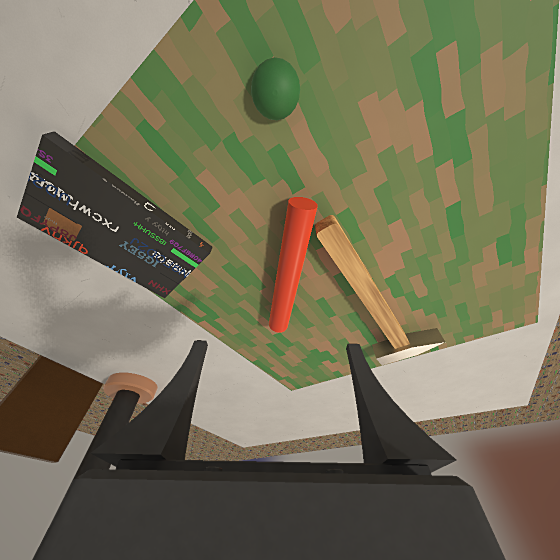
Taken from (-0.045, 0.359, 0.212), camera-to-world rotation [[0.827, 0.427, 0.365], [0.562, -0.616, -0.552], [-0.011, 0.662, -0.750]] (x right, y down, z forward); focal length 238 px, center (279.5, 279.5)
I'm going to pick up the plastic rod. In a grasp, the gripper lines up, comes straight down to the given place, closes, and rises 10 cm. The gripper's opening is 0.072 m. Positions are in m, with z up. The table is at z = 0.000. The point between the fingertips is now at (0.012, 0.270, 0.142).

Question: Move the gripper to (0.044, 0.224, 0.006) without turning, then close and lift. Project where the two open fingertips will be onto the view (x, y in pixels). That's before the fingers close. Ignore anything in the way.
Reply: (247, 265) and (312, 267)

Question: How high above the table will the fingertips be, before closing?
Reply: 0.006 m

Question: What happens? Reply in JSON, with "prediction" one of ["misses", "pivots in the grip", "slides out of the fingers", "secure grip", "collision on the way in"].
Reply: {"prediction": "secure grip"}

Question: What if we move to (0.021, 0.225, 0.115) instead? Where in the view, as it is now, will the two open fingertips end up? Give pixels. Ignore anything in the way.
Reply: (202, 343) and (302, 345)

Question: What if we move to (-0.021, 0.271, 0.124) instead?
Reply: (156, 290) and (295, 293)

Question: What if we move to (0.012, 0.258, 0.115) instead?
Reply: (209, 315) and (324, 318)

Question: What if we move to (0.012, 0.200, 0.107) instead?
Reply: (182, 346) and (274, 348)

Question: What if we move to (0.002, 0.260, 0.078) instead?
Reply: (208, 268) and (308, 270)

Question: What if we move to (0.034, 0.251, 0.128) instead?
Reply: (232, 349) and (345, 351)

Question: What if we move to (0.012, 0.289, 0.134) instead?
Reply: (226, 310) and (372, 314)

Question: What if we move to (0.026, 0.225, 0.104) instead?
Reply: (212, 333) and (307, 335)
